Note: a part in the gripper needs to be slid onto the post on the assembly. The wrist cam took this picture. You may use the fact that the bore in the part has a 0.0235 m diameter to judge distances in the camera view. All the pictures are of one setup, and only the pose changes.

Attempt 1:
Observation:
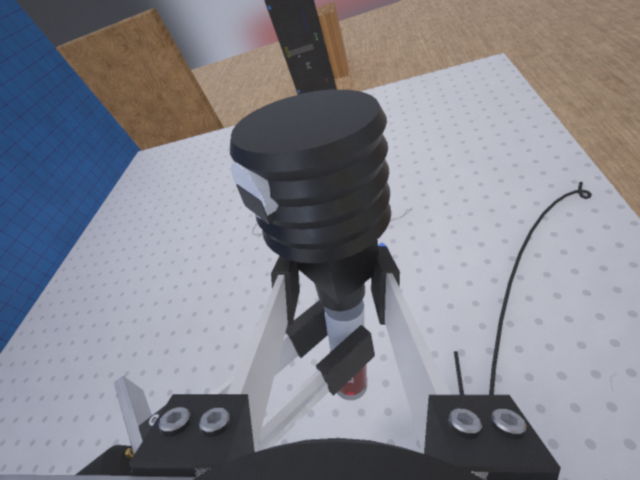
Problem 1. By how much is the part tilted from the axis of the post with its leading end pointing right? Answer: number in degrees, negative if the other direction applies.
5

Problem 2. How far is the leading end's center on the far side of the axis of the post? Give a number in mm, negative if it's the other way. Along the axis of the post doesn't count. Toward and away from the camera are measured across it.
2.6

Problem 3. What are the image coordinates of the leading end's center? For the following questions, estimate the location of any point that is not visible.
(341, 291)

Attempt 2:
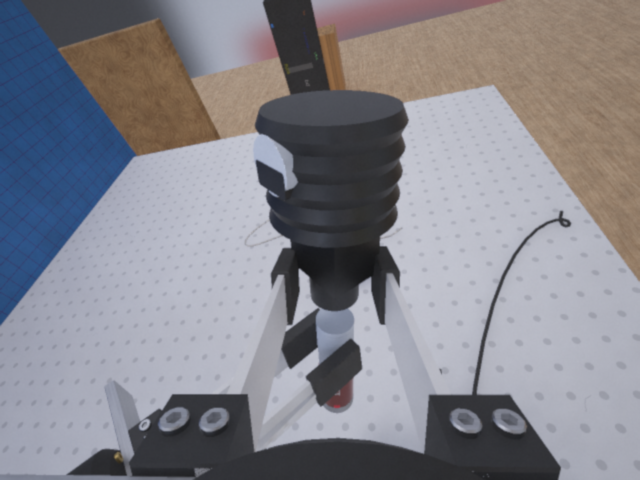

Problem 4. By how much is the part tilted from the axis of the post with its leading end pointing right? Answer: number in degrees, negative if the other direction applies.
0

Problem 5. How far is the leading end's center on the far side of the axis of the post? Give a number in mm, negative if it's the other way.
0.0

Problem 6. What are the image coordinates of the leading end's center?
(334, 293)

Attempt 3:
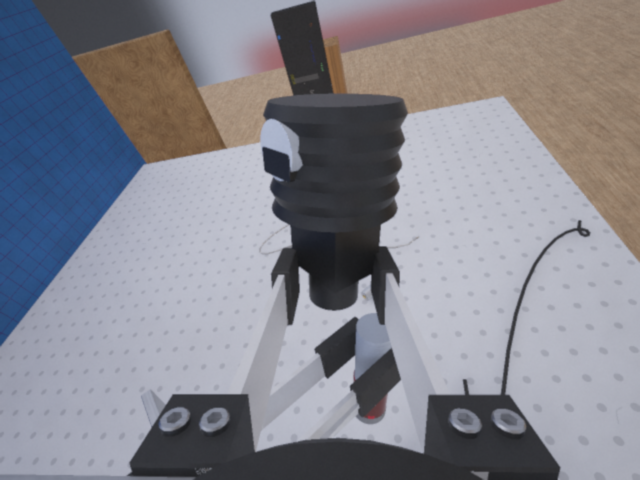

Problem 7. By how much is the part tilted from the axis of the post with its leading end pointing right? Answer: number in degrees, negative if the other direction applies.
-1

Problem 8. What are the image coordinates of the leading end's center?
(333, 294)

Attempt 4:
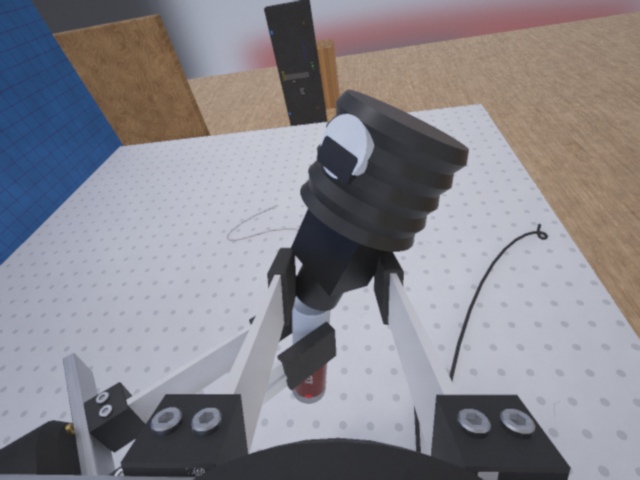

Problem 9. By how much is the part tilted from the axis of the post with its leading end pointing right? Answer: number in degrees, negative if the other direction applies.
-20

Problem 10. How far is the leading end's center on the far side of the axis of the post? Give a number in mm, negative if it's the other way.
-4.7

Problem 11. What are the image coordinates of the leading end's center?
(315, 292)

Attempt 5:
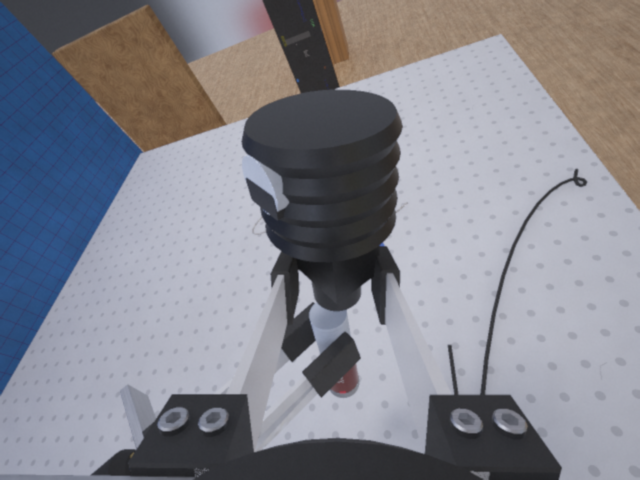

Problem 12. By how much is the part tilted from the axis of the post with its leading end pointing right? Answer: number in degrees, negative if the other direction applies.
-3

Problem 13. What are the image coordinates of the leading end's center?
(337, 291)

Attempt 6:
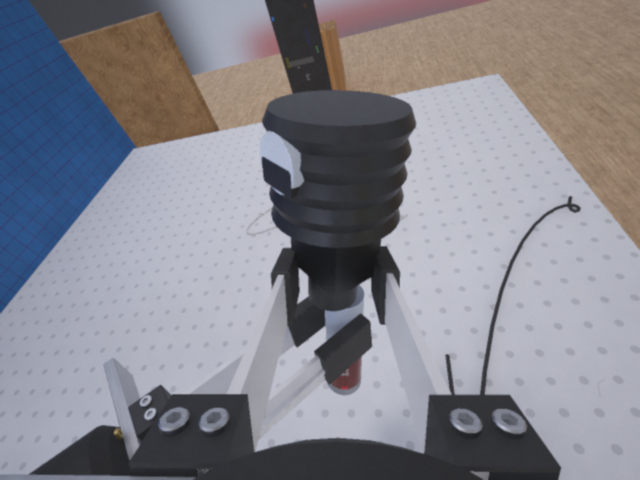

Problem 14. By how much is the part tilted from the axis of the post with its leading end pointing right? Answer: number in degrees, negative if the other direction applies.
-3

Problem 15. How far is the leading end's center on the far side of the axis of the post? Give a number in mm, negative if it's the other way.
-3.1

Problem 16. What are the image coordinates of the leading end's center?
(332, 293)

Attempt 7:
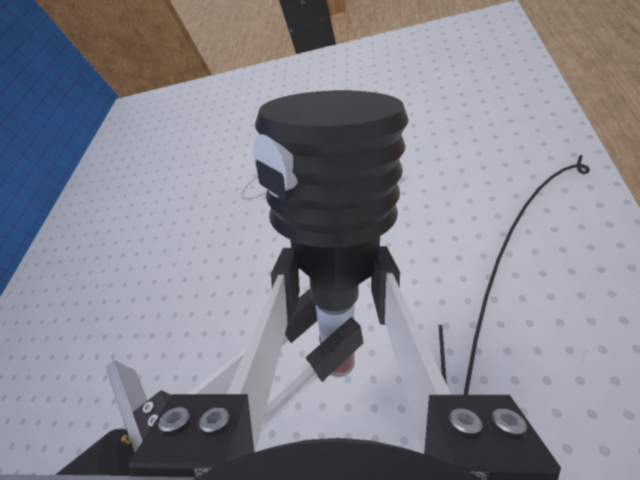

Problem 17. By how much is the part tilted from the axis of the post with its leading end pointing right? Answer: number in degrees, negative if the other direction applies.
-2

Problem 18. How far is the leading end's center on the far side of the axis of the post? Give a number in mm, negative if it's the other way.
-0.2

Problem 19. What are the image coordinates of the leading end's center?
(334, 293)
